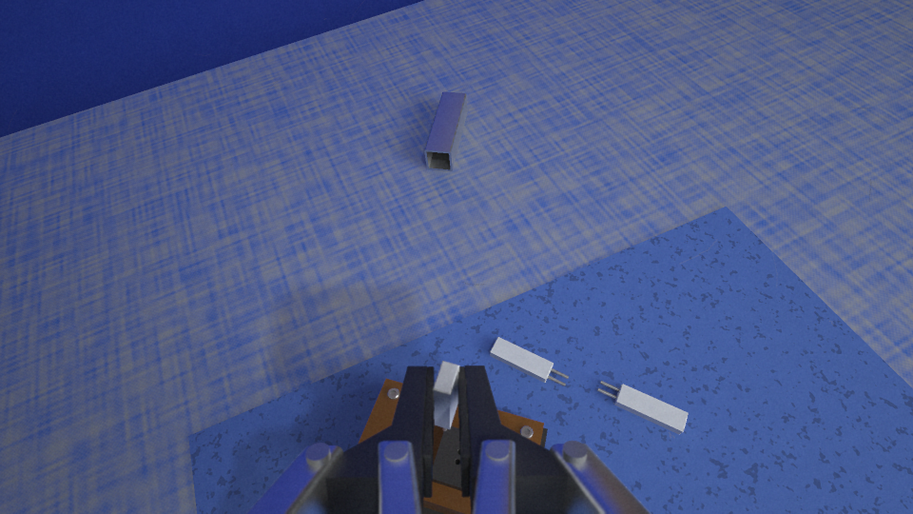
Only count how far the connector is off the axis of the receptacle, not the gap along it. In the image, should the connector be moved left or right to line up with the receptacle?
Right
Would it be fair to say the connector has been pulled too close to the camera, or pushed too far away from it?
pushed
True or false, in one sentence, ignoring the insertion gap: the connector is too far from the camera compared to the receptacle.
True, it is too far from the camera.
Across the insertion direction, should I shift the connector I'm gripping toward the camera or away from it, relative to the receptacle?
I should shift it toward the camera.
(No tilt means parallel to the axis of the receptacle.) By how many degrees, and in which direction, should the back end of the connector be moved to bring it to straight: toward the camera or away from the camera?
3°, away from the camera
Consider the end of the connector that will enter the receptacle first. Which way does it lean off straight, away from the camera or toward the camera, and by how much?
Away from the camera, 3°
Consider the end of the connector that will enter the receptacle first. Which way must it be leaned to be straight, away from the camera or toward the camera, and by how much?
Toward the camera, 3°
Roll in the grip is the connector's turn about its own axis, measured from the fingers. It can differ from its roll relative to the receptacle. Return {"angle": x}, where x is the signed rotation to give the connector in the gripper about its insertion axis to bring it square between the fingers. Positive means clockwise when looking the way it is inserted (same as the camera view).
{"angle": -18}
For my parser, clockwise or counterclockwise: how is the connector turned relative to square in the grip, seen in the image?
clockwise
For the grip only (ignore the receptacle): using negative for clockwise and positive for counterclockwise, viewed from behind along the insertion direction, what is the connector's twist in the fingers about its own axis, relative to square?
-18°
